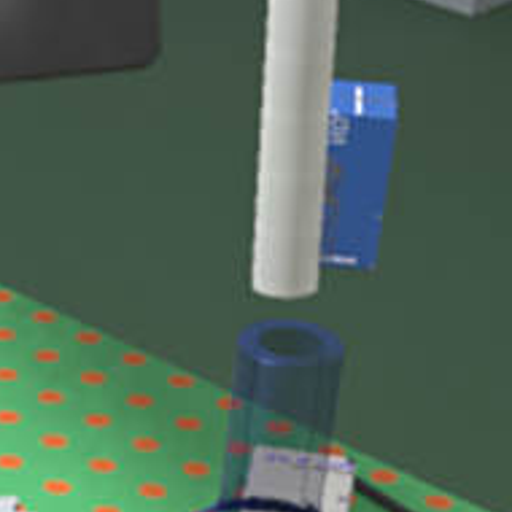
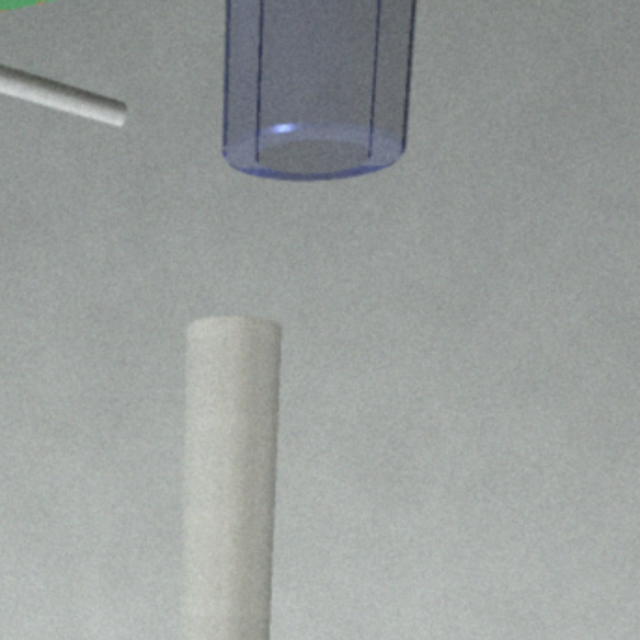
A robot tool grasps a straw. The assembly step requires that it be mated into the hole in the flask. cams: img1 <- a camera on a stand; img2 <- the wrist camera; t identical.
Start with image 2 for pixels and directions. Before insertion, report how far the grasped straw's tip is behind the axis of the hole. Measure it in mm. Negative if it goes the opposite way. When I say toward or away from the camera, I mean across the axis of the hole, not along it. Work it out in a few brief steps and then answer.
Image 2: tip at (234, 327), hole at (312, 157)
Image 1: tip at (284, 285), hole at (291, 342)
Let g be the gap along the axis, d the offset away from image 2's camera, and s the offset to the right in image 2
s ≈ -7.3 mm
In image 2 it looks 15.6 mm out along the axis: 0.97 g + 0.26 d + 0.01 s = 15.6
In image 1 it looks 8.9 mm out along the axis: 0.89 g - 0.36 d + 0.27 s = 8.9
Solving: g = 14.6 mm, d = 5.9 mm
=> 5.9
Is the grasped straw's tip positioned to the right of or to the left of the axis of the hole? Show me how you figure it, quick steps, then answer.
Tip at (234, 327), hole at (312, 157)
Gap along the axis ≈ 14.6 mm
Pushed straight in, it lands at (238, 176)
Its miss has a component of 73.4 px to the left
Scale that way ≈ 10.11 px/mm
Offset = 73.4 / 10.11 = 7.3 mm
=> Left
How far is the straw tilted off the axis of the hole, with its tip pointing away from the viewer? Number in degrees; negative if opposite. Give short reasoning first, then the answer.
If it were straight, the straw would be seen about 84° from end-on
It's seen about 78° from end-on
Its rear end leans 84 - 78 = 6° toward the viewer, so its tip points away from the viewer
=> 6
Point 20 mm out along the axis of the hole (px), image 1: (305, 233)
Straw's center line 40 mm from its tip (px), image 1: (300, 44)
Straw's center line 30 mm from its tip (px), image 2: (225, 606)
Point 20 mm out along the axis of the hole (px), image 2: (302, 377)
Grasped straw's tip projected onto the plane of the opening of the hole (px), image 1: (274, 365)
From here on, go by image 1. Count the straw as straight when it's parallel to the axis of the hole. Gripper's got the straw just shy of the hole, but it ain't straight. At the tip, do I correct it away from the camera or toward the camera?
Away
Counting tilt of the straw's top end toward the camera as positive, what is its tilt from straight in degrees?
-5°
